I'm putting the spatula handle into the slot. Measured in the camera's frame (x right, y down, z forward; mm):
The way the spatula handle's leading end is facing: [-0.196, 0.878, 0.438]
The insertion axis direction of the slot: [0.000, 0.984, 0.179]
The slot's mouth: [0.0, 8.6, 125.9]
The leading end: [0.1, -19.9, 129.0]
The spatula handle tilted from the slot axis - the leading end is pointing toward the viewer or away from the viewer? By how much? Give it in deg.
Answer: 16° away

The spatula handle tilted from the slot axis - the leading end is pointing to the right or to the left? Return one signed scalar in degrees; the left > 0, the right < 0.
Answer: 11

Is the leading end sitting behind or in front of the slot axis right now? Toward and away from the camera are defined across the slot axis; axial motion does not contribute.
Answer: behind
